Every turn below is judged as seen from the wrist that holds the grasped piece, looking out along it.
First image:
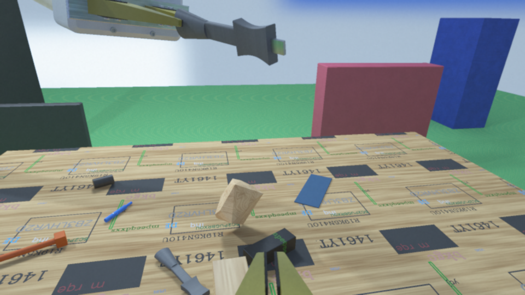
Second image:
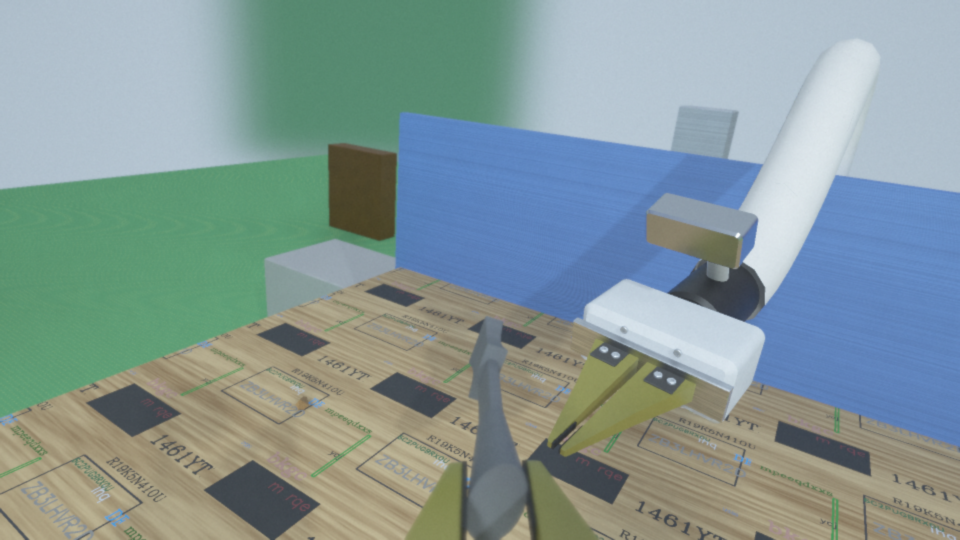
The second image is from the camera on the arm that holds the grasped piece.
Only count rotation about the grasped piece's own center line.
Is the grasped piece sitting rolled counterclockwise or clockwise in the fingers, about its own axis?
clockwise
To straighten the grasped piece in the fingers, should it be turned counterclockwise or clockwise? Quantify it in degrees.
20° counterclockwise
